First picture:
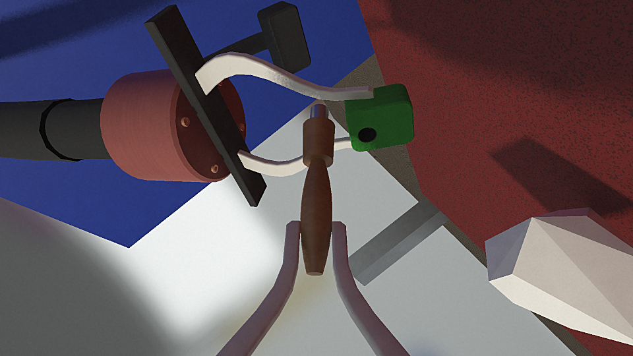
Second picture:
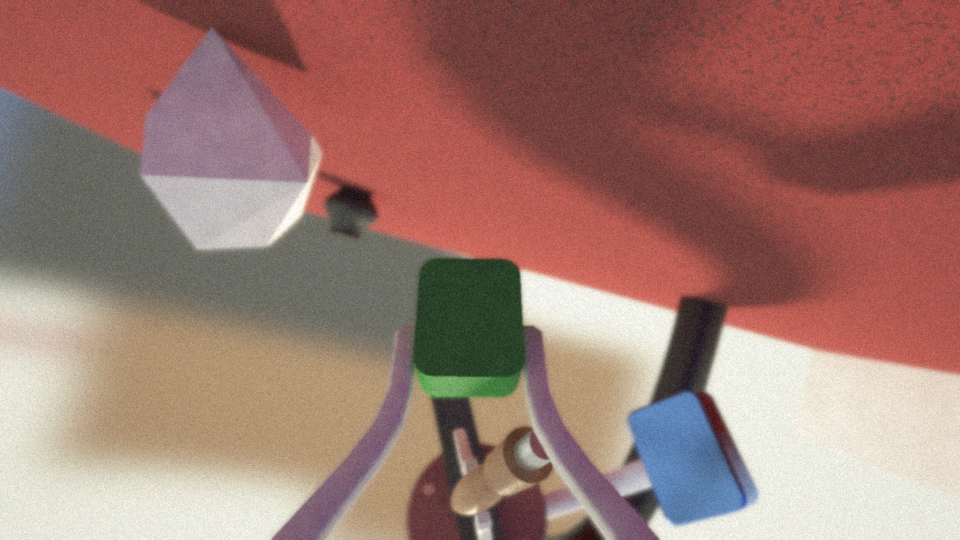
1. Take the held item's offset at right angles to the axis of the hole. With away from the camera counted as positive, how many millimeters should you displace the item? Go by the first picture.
17.8 mm
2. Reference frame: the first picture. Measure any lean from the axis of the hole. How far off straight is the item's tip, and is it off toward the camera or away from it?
17°, toward the camera
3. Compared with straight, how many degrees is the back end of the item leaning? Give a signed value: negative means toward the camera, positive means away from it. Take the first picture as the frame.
+17°
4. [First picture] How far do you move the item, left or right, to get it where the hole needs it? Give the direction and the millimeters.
20.7 mm right
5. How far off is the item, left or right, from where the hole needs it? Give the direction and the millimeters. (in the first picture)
20.7 mm left
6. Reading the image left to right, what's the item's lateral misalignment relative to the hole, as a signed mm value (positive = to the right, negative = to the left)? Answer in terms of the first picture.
-20.7 mm
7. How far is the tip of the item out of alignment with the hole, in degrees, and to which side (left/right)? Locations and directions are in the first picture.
3 degrees, right
